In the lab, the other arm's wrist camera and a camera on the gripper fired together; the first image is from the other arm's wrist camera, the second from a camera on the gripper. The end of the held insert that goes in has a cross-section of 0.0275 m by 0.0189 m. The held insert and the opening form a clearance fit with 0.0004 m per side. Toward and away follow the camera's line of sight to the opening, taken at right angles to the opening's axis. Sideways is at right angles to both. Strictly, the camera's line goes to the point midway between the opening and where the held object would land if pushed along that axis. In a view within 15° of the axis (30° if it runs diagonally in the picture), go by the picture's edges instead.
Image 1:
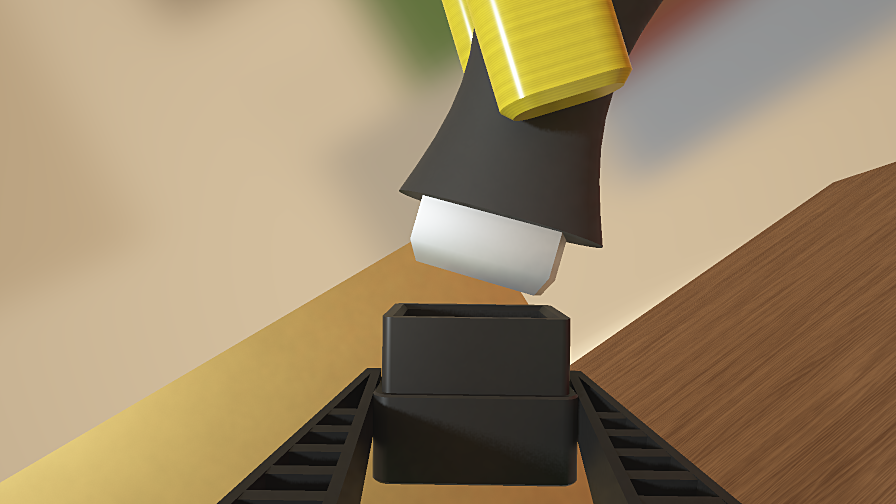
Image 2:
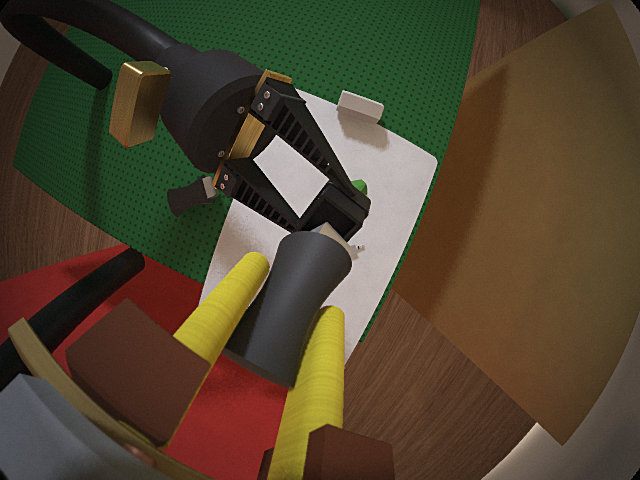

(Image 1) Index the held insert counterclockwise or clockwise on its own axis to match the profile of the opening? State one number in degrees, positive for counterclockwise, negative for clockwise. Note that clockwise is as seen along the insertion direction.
+13.3
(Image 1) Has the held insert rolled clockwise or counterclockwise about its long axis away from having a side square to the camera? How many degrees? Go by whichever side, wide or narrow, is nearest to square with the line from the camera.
clockwise, 10.2°
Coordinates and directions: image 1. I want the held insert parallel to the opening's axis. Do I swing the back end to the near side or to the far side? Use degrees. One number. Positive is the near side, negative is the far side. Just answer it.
+1.4
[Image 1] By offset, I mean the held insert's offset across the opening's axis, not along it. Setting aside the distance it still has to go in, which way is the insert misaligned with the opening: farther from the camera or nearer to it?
Farther
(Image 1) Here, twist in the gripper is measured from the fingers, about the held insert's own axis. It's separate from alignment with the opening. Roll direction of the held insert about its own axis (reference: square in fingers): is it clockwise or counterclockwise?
clockwise
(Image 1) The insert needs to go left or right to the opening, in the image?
Left
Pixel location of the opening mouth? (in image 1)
(474, 310)
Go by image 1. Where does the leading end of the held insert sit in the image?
(481, 278)
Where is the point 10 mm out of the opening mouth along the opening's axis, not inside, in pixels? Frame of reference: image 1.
(475, 260)
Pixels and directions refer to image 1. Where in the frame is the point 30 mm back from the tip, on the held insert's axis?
(522, 136)
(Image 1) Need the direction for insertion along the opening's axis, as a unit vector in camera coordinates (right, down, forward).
[-0.01, 1.00, 0.01]
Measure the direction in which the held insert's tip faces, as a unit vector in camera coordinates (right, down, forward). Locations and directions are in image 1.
[-0.28, 0.96, 0.00]
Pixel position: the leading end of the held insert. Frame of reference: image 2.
(322, 241)
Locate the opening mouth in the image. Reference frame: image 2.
(324, 231)
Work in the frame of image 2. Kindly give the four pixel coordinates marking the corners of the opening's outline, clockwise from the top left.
(324, 200), (355, 225), (324, 258), (295, 236)
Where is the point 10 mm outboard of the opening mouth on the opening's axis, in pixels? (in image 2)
(318, 241)
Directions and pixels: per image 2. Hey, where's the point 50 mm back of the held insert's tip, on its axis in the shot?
(272, 328)
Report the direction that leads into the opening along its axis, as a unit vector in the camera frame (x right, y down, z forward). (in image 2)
[0.27, -0.52, 0.81]
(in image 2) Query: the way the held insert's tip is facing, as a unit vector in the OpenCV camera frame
[0.40, -0.67, 0.62]
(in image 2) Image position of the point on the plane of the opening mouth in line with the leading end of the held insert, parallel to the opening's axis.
(325, 235)
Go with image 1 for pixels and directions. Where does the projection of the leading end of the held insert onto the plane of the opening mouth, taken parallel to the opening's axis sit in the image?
(480, 309)
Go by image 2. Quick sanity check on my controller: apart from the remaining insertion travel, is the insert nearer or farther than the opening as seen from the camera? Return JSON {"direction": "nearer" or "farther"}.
{"direction": "farther"}
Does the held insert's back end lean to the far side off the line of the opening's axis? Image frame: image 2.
yes
